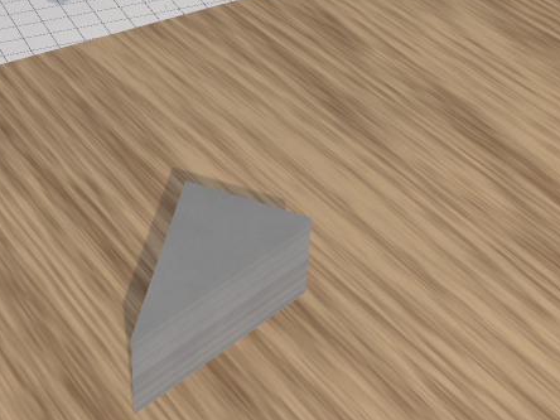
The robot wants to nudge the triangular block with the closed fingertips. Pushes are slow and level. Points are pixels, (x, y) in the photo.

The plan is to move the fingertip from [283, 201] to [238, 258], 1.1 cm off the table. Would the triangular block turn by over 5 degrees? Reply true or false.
false
